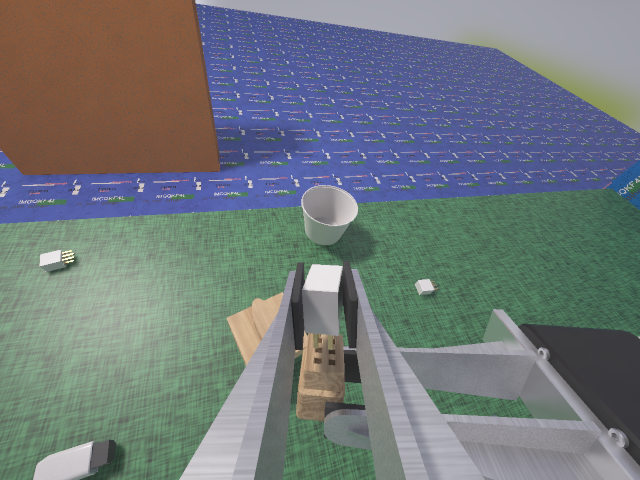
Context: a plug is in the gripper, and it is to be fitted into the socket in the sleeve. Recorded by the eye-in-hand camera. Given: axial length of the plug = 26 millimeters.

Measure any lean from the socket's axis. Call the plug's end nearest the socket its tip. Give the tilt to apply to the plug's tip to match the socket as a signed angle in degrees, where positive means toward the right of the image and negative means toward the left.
-7°

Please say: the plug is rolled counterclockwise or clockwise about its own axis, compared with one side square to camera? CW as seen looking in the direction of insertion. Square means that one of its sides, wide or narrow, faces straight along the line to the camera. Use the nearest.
clockwise

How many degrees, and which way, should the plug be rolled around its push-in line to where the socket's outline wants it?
7° counterclockwise.

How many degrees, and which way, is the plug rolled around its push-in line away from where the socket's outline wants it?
7° clockwise.

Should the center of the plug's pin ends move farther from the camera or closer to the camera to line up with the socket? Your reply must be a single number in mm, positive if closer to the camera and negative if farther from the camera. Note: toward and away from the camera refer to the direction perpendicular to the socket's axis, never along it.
-1.5

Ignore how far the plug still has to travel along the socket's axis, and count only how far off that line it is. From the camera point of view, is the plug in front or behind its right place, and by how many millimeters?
In front, 1.5 mm

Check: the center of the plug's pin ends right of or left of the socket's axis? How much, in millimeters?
0.6 mm left

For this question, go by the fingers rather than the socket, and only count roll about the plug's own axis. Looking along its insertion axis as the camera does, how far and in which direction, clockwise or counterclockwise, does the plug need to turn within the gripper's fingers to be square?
It needs to turn 10° counterclockwise in the fingers.
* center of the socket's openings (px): (325, 350)
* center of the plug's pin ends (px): (325, 336)
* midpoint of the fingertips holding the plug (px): (323, 283)
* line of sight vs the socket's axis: 44°
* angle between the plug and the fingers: 90°
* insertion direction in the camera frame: [-0.10, 0.91, 0.40]
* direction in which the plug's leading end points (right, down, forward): [0.03, 0.92, 0.40]
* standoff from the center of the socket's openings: 8.0 mm
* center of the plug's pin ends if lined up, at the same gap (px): (327, 334)
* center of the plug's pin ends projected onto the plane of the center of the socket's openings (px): (323, 353)
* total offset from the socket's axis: 1.6 mm
